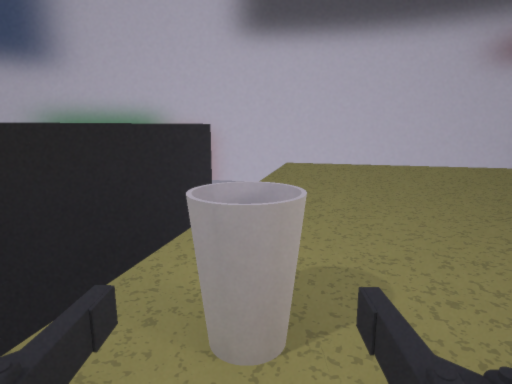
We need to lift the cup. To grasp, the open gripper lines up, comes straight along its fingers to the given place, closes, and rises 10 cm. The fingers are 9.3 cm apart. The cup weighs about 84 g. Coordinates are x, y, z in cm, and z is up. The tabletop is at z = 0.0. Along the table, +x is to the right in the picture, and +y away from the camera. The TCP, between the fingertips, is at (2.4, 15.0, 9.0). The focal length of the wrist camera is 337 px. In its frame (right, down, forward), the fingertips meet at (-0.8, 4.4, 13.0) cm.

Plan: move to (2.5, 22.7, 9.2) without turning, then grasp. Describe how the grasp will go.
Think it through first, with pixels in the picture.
Open fingertips: (167, 236) and (320, 236)
Their height above the table: 9.2 cm
Way in: clear.
The fingers overlap it by 0.7 cm from their tips.
They meet a corner or a slope.
That's too steep for friction to hold.
Answer: It slips out as the fingers close.

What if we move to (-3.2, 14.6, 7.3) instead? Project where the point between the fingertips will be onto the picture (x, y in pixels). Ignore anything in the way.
(88, 352)

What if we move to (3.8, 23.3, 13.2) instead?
(266, 170)
